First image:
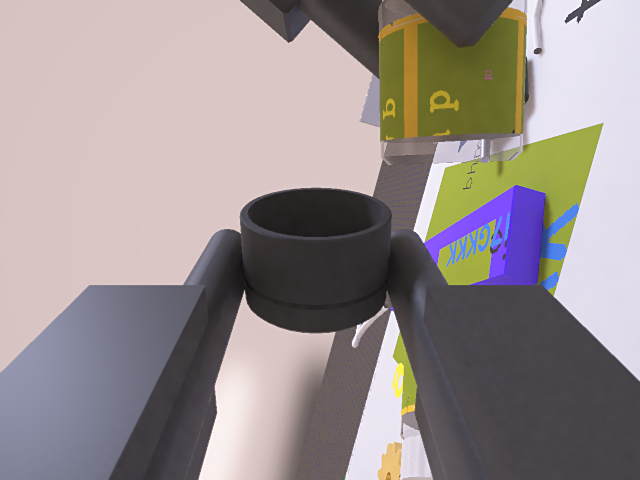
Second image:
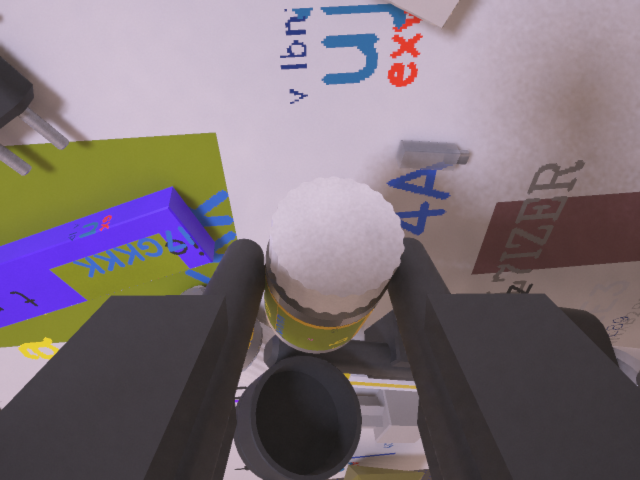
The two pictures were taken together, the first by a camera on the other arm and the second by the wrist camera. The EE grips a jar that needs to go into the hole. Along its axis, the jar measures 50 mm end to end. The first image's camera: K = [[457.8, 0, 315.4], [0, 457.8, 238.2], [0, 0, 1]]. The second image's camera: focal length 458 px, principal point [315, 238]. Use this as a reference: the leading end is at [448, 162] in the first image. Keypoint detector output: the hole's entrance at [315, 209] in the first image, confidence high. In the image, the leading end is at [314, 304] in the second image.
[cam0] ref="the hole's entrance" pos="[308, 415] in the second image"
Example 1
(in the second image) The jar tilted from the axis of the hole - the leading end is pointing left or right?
Right
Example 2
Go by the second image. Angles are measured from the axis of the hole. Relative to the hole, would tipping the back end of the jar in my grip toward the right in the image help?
Yes
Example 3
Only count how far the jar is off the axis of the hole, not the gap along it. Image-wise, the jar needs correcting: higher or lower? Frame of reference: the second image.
Lower
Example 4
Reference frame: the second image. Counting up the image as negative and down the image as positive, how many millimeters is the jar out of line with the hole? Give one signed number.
-32 mm
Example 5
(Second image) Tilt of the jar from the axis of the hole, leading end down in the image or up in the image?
Up
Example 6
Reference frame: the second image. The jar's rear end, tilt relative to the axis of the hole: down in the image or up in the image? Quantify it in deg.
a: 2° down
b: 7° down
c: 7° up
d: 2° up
a
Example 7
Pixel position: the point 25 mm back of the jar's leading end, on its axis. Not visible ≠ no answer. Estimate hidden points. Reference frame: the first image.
[449, 55]
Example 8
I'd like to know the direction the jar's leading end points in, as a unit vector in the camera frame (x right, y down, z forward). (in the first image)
[0.04, 0.99, 0.16]
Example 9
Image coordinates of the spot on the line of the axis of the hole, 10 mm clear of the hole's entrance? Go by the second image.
[320, 410]
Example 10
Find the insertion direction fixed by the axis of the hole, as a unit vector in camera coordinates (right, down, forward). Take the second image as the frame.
[-0.36, 0.46, 0.81]
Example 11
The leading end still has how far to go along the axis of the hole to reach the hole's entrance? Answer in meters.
0.012 m
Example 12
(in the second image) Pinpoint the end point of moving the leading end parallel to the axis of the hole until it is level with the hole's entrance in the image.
[302, 315]
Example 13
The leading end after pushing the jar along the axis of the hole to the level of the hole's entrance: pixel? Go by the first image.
[443, 207]
